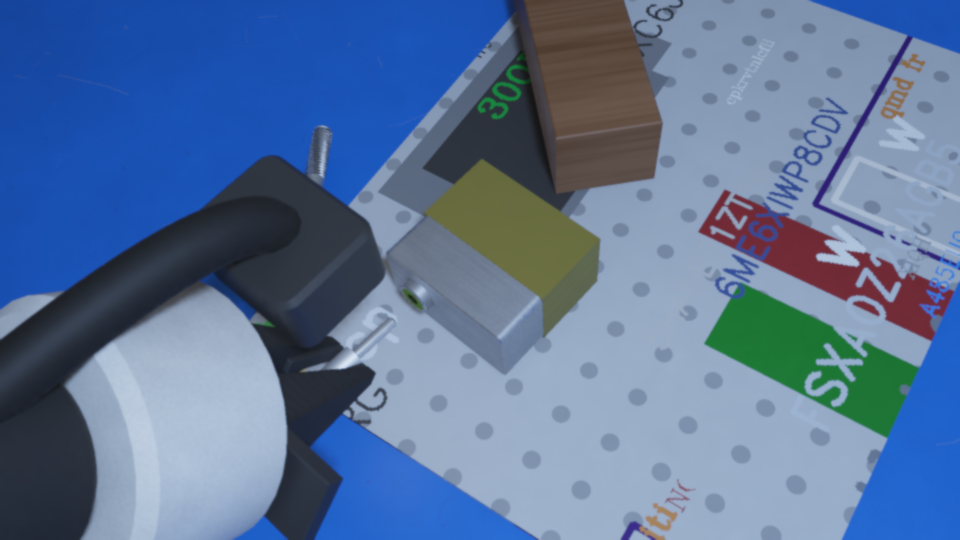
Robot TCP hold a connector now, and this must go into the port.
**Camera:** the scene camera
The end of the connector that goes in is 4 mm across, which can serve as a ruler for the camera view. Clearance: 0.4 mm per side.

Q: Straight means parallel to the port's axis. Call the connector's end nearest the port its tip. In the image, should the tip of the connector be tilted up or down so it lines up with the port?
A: up
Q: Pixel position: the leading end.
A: (393, 320)
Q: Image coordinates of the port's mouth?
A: (412, 299)
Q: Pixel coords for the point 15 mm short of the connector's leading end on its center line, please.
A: (361, 350)
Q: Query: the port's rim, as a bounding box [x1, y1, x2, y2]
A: [407, 294, 417, 304]
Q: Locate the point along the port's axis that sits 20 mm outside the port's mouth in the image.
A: (371, 339)
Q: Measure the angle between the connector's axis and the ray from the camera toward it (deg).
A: 78
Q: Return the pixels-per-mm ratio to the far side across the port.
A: 0.8
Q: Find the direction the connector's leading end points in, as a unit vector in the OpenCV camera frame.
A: [0.70, -0.64, 0.32]
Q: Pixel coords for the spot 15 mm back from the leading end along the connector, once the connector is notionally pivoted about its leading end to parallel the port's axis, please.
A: (362, 350)
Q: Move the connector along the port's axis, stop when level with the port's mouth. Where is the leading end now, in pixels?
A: (414, 300)
